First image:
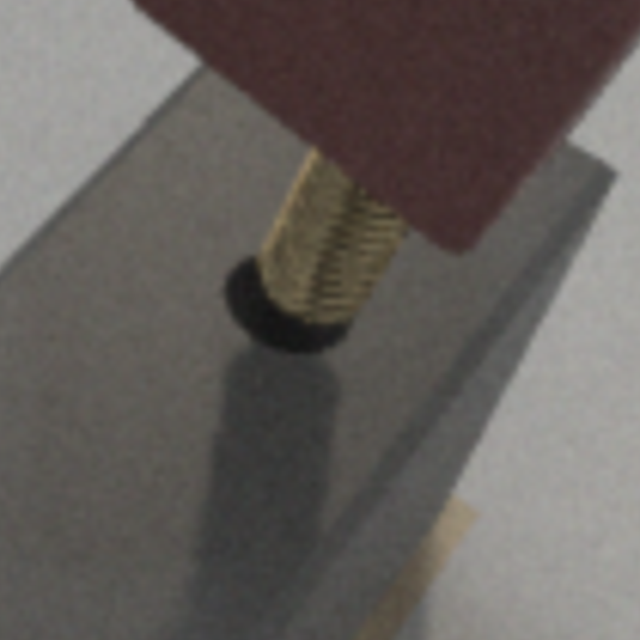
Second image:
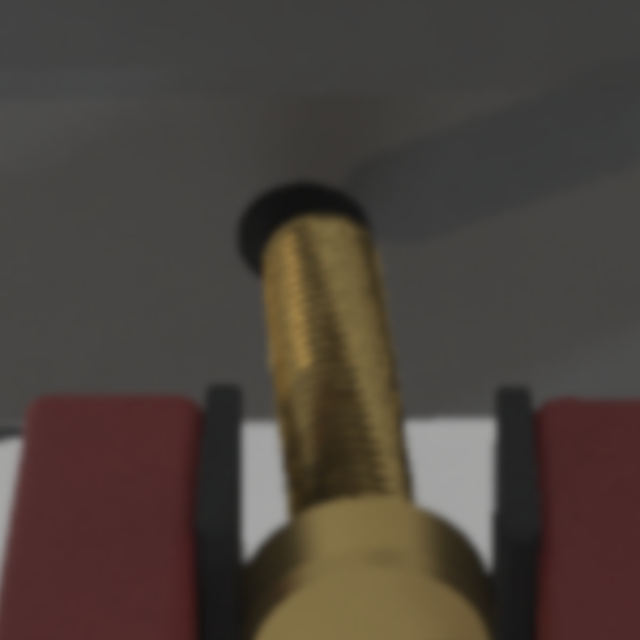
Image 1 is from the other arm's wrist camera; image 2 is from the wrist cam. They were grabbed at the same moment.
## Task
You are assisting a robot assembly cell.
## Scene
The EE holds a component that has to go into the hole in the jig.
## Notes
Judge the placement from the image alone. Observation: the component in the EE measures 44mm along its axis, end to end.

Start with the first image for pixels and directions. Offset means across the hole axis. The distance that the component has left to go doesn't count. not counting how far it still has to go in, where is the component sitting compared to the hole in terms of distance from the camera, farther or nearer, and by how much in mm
nearer, 1 mm
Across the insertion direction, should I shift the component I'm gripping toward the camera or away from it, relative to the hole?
I should shift it away from the camera.
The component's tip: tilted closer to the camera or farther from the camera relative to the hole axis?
farther
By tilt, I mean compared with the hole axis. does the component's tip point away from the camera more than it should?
yes
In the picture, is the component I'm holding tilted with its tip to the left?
Yes
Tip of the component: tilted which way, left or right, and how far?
5° to the left
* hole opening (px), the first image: (289, 302)
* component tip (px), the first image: (313, 277)
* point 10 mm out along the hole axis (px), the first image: (327, 202)
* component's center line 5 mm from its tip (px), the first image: (336, 234)
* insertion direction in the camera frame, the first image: [-0.21, 0.57, 0.80]
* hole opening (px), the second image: (304, 237)
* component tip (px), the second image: (320, 263)
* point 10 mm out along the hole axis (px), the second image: (301, 328)
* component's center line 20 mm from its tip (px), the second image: (341, 428)
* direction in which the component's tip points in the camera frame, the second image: [-0.05, -0.58, 0.81]
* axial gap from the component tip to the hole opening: 5 mm
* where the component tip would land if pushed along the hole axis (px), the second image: (321, 222)
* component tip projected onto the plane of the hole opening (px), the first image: (295, 321)
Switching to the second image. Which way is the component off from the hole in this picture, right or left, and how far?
Right, 1 mm
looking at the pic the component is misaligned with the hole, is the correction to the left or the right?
to the left
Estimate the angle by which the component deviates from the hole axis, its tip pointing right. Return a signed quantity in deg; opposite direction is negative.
-4
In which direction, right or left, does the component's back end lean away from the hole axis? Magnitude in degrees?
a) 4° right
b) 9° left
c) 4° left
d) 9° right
a
